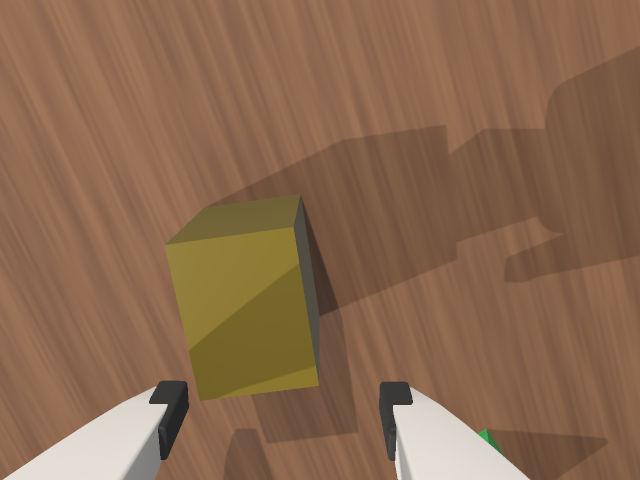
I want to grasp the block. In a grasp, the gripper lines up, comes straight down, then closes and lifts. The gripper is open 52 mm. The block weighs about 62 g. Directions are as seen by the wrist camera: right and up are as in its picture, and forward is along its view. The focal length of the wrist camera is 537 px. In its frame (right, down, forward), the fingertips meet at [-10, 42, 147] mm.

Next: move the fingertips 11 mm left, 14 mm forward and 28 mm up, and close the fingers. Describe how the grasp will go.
It's held firmly, and lifts cleanly.
